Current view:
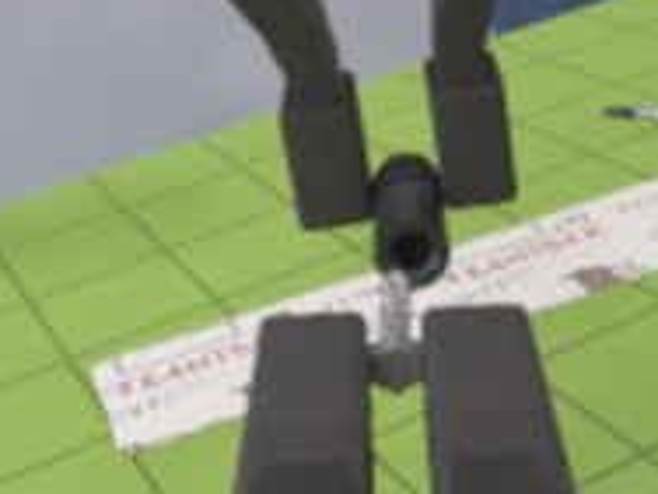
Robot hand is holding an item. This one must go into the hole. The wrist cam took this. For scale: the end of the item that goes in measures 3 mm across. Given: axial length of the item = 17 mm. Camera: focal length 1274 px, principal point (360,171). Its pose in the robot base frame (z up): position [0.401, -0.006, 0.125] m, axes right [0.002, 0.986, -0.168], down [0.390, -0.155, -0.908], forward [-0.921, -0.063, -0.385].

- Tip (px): (395,283)
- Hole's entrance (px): (412,254)
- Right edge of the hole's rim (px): (433,253)
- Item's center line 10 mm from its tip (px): (395,331)
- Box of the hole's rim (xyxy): [391, 235, 433, 273]
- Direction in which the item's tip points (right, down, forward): [0.03, -0.36, 0.93]
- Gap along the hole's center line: 12.1 mm
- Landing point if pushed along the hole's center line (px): (393,237)
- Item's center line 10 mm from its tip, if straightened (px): (397,327)
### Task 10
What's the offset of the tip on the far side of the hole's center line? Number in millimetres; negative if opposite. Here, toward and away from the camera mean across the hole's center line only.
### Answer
-2.2
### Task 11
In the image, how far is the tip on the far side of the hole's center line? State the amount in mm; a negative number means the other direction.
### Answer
-2.2
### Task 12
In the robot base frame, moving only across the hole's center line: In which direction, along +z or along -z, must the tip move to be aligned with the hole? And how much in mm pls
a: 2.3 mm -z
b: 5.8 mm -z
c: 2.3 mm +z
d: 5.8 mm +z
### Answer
a
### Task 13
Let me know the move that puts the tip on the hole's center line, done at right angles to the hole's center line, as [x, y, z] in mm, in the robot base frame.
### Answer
[0.2, 1.7, -2.3]
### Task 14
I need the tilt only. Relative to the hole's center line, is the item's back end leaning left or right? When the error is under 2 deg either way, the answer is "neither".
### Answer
neither
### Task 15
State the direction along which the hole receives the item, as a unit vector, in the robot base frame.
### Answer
[-1.00, 0.00, -0.06]
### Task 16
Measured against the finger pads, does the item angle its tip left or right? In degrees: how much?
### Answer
1 deg right
